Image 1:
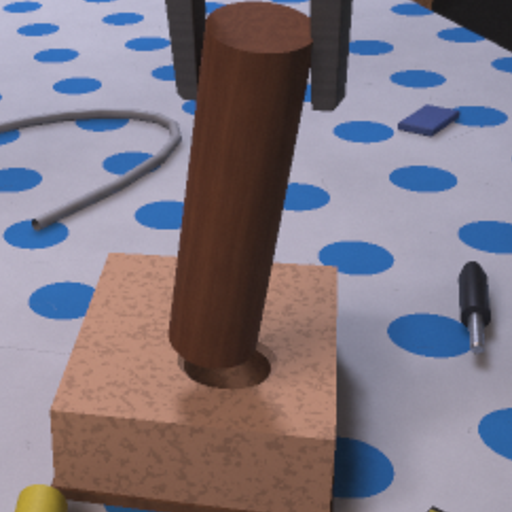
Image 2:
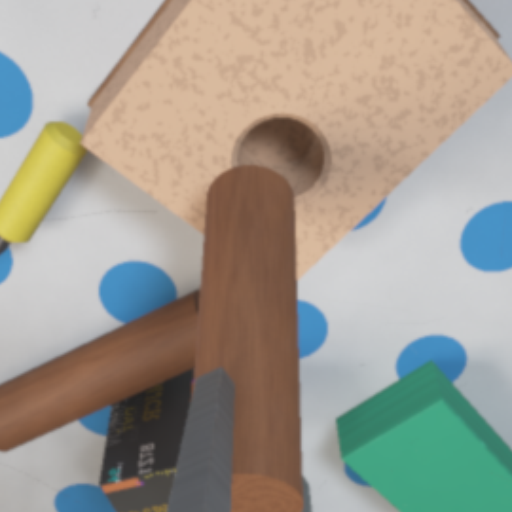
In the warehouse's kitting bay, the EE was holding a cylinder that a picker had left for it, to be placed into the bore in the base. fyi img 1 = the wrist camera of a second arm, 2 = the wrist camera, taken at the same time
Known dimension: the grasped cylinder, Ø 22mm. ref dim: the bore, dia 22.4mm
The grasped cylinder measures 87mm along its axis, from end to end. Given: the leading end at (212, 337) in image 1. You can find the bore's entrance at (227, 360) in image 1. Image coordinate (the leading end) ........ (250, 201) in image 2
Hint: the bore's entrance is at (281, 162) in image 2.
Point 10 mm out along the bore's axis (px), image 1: (227, 328)
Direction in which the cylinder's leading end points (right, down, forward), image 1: [0.03, 0.77, 0.63]
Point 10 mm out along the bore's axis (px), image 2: (283, 180)
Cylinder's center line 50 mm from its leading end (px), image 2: (247, 356)
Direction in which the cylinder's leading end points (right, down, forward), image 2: [-0.01, -0.81, 0.59]
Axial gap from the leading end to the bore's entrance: 12.3 mm
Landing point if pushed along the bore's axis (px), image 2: (249, 179)
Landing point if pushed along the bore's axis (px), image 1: (211, 378)
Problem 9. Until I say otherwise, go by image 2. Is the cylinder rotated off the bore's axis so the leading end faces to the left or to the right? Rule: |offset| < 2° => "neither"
Right
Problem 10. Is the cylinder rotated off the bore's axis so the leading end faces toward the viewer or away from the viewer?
Toward
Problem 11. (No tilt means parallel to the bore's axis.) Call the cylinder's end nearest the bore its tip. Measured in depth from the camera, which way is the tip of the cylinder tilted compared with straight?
Toward the camera
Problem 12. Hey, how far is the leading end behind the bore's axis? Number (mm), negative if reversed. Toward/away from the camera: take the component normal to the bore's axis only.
3.8
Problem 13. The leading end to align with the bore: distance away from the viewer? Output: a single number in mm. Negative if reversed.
-3.8
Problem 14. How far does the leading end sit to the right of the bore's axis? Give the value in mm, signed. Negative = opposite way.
-8.3
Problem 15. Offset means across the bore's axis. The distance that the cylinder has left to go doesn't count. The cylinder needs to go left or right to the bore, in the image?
Right
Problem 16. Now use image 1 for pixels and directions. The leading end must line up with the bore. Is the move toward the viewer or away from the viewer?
Away
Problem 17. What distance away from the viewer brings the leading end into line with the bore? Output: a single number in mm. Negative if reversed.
8.3
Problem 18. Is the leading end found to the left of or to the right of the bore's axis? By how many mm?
Left, 3.8 mm
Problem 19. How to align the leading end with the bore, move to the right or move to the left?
Right
